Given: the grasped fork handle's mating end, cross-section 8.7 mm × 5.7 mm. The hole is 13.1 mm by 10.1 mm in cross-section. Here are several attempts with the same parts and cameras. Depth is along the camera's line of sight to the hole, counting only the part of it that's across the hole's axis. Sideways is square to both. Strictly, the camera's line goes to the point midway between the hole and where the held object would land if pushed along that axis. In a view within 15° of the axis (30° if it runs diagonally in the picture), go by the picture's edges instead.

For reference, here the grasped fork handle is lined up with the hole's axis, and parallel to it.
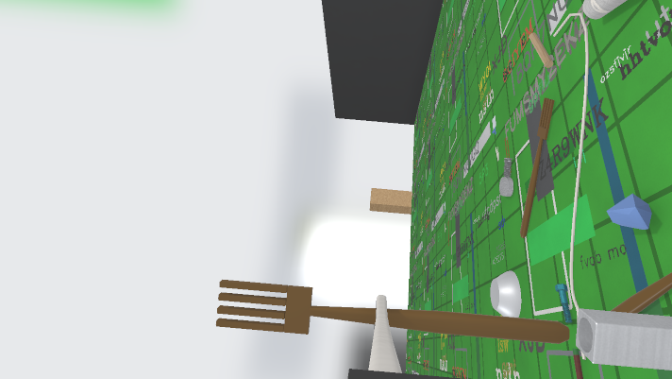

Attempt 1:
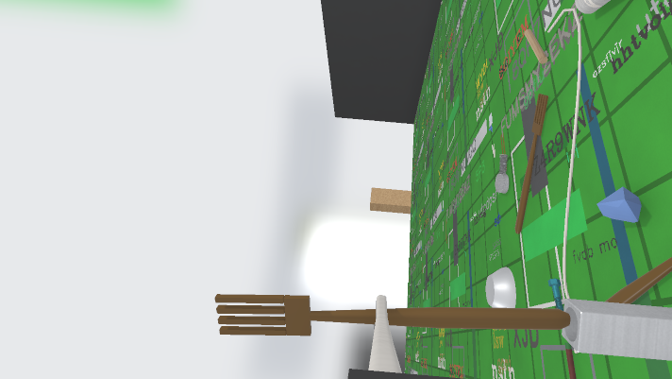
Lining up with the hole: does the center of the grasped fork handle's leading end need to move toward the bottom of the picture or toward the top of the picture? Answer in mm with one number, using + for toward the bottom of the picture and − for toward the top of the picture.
1.8
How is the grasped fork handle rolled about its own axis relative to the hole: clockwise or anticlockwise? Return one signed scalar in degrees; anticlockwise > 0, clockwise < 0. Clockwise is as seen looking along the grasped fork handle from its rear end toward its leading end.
-17
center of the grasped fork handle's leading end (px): (568, 319)

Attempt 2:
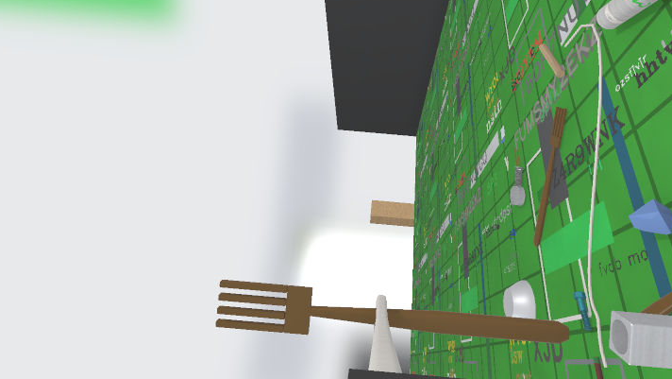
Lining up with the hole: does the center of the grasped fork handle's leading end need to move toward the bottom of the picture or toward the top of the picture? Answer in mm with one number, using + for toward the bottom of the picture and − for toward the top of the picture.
-0.4
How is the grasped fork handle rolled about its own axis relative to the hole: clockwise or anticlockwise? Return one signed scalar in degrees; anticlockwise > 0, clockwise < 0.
0
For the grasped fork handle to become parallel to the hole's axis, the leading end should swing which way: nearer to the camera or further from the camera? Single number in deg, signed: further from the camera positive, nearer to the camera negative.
0
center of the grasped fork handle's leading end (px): (567, 333)
